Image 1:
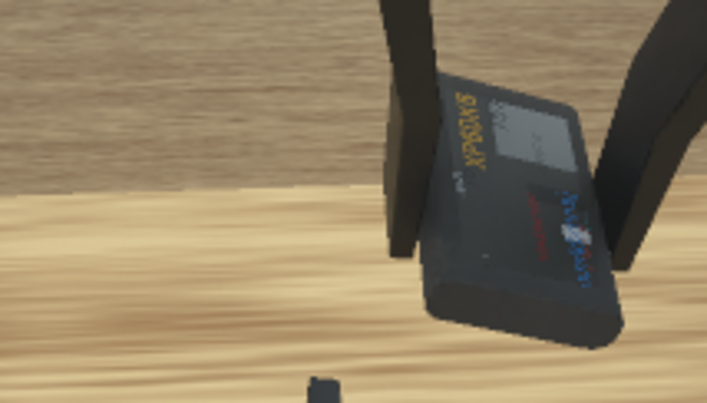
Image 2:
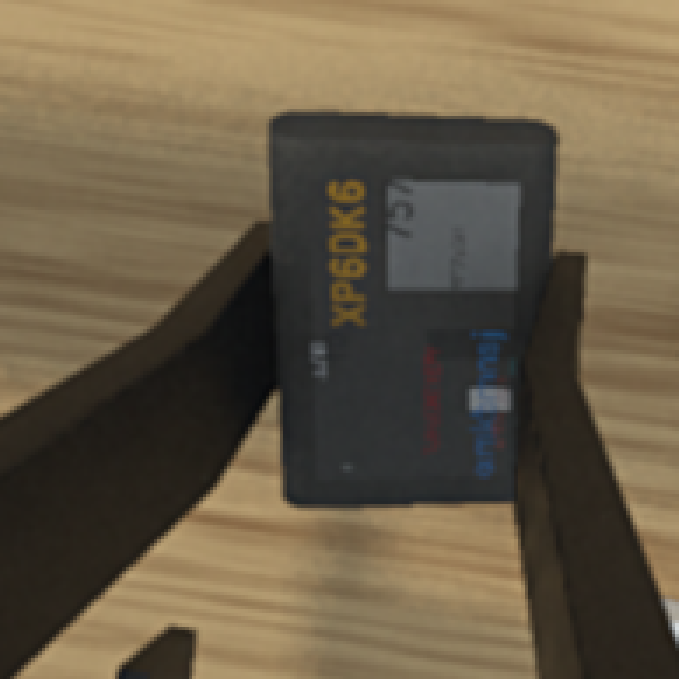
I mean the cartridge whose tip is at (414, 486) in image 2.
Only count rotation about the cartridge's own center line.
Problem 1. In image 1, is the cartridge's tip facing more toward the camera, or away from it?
toward
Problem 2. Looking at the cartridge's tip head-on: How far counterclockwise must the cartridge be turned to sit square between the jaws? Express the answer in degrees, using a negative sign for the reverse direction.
+12
